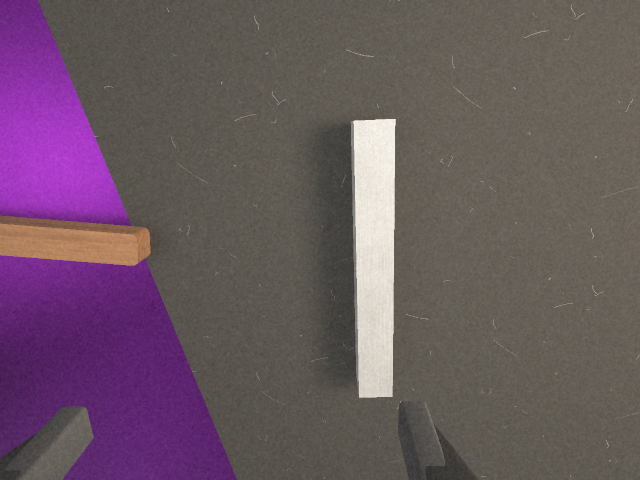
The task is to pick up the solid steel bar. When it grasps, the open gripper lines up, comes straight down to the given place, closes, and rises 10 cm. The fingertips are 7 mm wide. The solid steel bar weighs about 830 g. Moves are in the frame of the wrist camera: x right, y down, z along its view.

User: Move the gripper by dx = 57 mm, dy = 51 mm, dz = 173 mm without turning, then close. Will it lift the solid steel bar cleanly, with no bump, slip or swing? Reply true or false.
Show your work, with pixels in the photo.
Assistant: Open fingertips: (316, 377) and (428, 375)
Their height above the table: 9 mm
Way in: clear.
The fingers overlap it by 18 mm from their tips.
Width at the pads: 21 mm
Once gripped, the pads press on it head-on.
Weight: about 830 g
Center of mass: (372, 265), 87 mm horizontally from the middle of where it's gripped
That's more twist than the pads can resist.
Answer: false

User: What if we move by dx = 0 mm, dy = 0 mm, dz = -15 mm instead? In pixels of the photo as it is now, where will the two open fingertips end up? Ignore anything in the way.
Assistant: (50, 454) and (412, 450)

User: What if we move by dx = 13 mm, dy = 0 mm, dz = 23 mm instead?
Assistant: (177, 387) and (425, 383)
